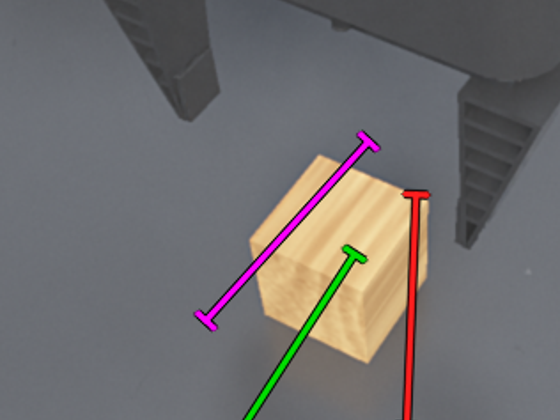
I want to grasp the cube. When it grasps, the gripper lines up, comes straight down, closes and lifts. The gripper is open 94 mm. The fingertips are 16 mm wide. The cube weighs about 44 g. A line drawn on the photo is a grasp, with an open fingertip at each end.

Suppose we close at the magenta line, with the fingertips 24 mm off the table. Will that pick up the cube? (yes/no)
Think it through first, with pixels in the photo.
Open fingertips: [205, 320] and [368, 141]
Way in: clear.
The fingers overlap it by 18 mm from their tips.
Width at the pads: 41 mm
Once gripped, the pads press on it head-on.
Weight: about 44 g
Center of mass: [343, 259], 20 mm horizontally from the middle of where it's gripped
The pads can hold that.
Answer: yes
